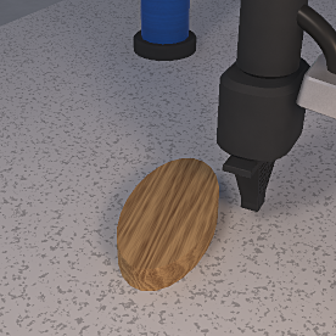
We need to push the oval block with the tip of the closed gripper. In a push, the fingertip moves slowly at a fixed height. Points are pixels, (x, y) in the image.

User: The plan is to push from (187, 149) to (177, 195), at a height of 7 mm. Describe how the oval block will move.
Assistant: It slides along with almost no turn.
